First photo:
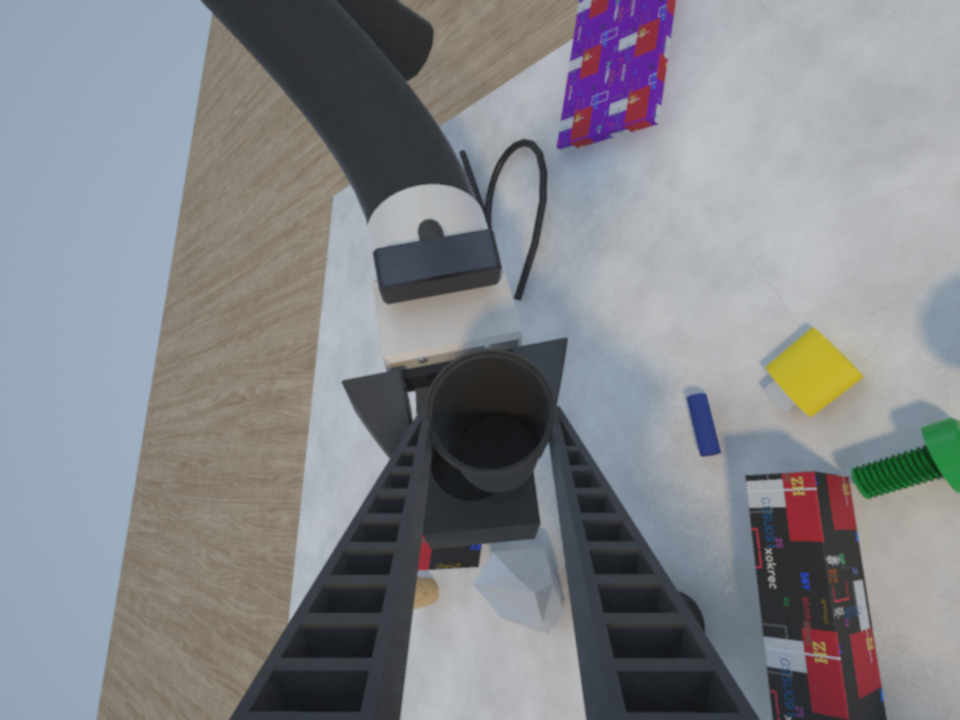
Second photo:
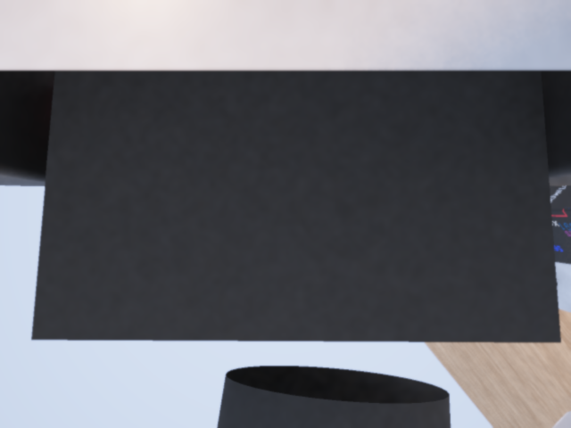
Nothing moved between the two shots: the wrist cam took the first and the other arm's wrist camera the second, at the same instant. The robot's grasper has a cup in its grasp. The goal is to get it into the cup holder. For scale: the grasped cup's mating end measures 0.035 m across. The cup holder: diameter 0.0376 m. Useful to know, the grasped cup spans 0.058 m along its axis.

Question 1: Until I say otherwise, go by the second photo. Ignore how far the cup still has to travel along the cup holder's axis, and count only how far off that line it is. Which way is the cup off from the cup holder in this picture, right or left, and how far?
Right, 11.5 mm
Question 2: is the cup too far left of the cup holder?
no
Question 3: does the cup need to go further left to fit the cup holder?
yes
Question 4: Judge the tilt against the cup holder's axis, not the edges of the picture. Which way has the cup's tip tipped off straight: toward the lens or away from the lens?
Toward the lens, by 2°.
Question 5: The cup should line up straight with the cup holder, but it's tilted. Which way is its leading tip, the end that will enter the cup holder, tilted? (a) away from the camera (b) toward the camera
b
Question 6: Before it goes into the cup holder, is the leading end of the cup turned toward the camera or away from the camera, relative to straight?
toward
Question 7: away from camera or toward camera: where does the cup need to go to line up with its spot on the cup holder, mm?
toward camera, 2.2 mm
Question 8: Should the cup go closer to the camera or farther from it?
Closer
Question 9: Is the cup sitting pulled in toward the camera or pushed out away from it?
Pushed out away from the camera, 2.2 mm.
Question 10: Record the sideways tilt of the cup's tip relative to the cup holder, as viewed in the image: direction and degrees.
Right, 4°
